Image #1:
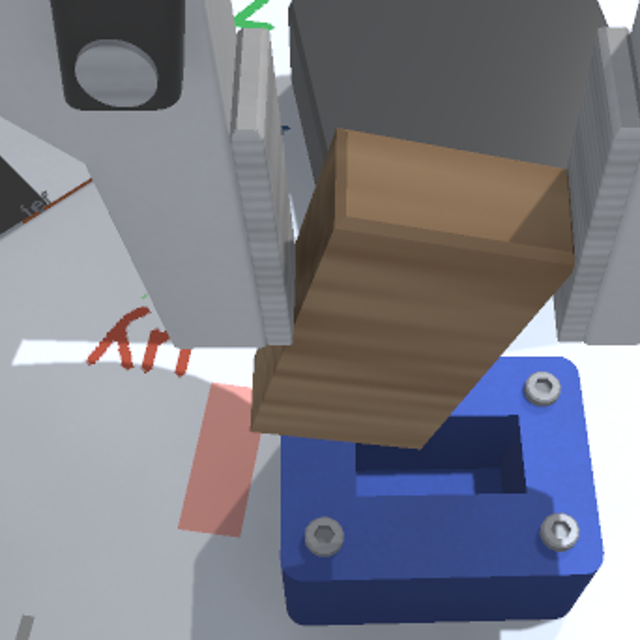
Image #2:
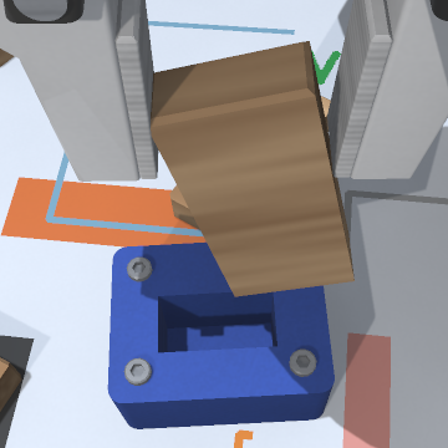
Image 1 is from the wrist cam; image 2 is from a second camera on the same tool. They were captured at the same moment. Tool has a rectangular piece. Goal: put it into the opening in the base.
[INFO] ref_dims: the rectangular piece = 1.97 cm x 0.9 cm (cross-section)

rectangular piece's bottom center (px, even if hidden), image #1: (336, 406)
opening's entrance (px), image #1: (439, 454)
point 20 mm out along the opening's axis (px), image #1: (456, 378)
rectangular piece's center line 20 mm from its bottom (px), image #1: (382, 328)
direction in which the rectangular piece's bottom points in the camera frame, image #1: [-0.27, 0.34, 0.90]
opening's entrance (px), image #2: (216, 320)
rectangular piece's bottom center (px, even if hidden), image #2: (292, 267)
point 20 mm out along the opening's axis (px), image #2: (210, 274)
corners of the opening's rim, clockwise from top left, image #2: (157, 296), (272, 289), (277, 346), (157, 352)
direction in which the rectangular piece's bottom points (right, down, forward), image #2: [0.26, 0.53, 0.81]
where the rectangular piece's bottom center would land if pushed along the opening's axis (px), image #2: (288, 307)
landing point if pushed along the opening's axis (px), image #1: (335, 468)
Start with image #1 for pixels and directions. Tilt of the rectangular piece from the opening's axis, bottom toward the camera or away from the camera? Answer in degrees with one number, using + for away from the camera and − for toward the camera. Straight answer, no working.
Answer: 3.6
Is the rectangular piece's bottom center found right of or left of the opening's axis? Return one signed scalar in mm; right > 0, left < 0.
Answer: -13.3
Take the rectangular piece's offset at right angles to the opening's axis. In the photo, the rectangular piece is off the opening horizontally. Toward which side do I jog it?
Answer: The right side
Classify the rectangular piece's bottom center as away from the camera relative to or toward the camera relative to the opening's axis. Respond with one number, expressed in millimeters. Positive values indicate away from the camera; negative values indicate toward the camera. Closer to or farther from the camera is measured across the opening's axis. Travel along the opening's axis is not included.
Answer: -3.8
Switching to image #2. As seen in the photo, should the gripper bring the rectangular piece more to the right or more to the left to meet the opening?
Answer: It should bring it more to the left.
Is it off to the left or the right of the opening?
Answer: right
